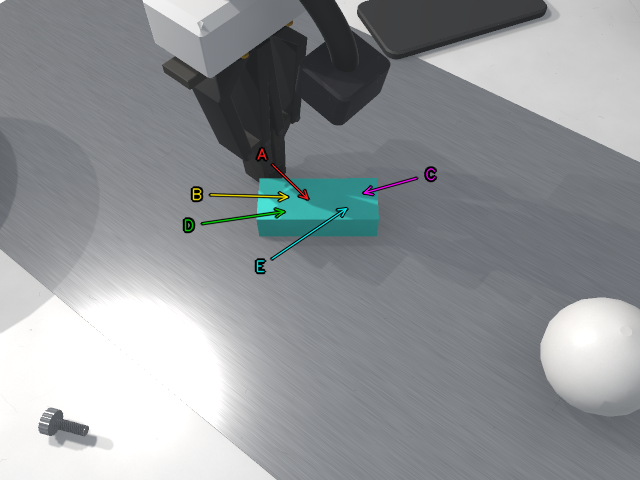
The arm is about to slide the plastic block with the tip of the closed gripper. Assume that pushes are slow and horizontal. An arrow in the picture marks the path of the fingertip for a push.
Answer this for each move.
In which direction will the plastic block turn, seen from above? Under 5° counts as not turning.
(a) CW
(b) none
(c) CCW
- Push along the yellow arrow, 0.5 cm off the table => a
